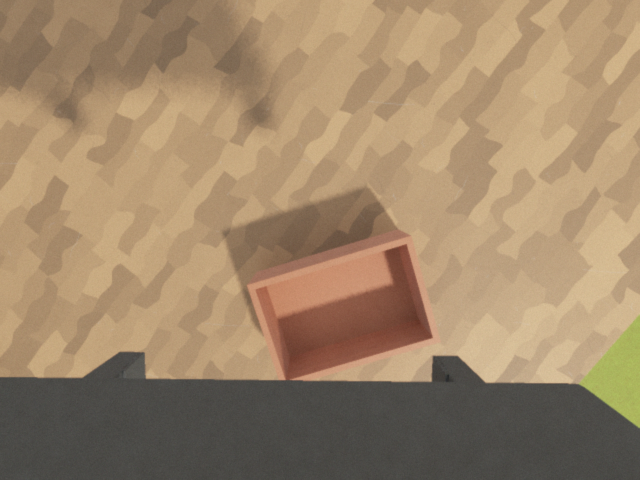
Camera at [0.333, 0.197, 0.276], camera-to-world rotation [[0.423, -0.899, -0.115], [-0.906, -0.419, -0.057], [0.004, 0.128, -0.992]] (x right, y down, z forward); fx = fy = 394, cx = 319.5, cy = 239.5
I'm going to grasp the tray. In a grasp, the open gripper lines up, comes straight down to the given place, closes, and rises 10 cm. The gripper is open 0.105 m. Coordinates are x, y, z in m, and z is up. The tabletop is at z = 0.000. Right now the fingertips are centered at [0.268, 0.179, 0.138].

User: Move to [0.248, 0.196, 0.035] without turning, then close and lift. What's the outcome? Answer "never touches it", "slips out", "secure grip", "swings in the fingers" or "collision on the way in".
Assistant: secure grip

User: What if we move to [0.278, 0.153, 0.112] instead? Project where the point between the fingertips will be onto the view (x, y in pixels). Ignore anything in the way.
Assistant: [356, 346]

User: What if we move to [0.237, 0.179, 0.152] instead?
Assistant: [248, 466]

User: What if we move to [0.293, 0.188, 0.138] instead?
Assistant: [294, 301]
